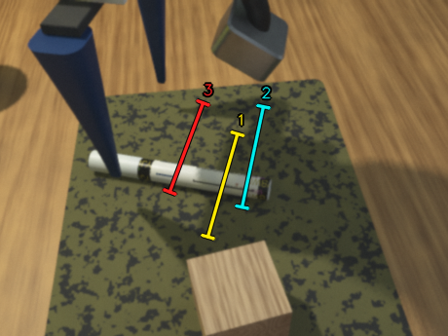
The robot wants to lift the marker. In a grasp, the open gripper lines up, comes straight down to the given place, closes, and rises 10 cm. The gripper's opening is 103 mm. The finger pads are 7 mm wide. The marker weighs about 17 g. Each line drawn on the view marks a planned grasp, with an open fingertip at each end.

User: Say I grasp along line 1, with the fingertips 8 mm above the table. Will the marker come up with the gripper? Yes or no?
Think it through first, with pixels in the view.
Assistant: Open fingertips: (207, 236) and (237, 133)
Way in: clear.
The fingers overlap it by 8 mm from their tips.
Width at the pads: 15 mm
Once gripped, the pads press on it head-on.
Weight: about 17 g
Center of mass: (177, 174), 36 mm horizontally from the middle of where it's gripped
The pads can hold that.
Answer: Yes
